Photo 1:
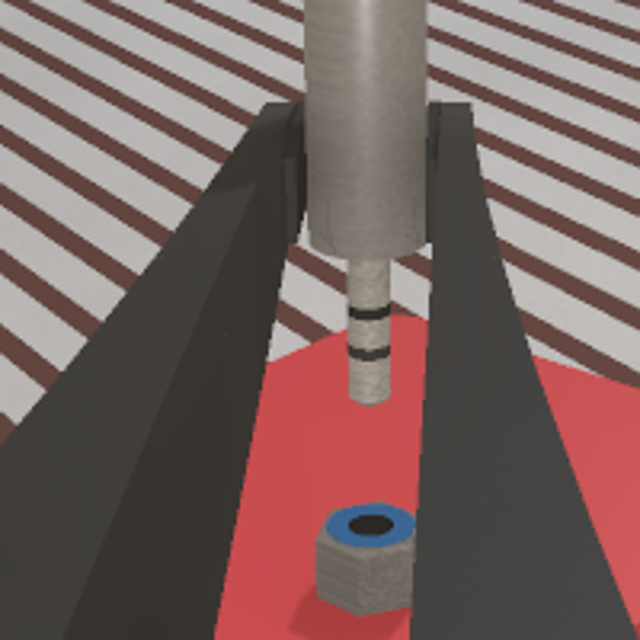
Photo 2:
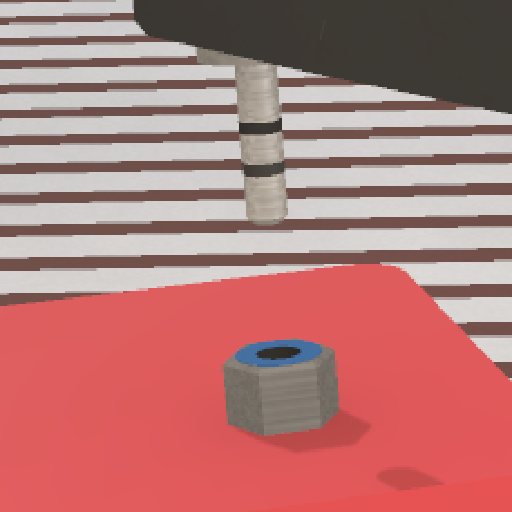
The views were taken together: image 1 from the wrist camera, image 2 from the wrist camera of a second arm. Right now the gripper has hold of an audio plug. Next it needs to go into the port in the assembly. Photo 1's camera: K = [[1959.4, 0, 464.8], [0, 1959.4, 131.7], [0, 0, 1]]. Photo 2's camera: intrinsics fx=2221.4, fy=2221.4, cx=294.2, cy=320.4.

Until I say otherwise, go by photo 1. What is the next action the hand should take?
It's lined up and straight, so slide it straight in.
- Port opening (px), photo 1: (371, 525)
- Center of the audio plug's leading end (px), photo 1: (369, 399)
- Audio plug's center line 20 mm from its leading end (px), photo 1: (367, 168)
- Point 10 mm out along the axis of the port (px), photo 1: (369, 416)
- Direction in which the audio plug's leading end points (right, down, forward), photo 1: [0.00, 0.95, 0.30]
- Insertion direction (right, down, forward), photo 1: [0.00, 0.95, 0.30]
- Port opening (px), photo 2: (278, 353)
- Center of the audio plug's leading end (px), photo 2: (267, 221)
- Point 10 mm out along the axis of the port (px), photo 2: (269, 239)
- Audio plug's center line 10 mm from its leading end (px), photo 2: (258, 103)
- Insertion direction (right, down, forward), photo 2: [0.07, 0.96, 0.28]
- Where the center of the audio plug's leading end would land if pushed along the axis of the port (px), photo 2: (278, 352)
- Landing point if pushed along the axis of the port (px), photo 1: (371, 525)
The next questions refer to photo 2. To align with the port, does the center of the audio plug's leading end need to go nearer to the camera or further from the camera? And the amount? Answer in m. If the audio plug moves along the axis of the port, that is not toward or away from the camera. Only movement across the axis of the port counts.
Nearer, 0.0001 m
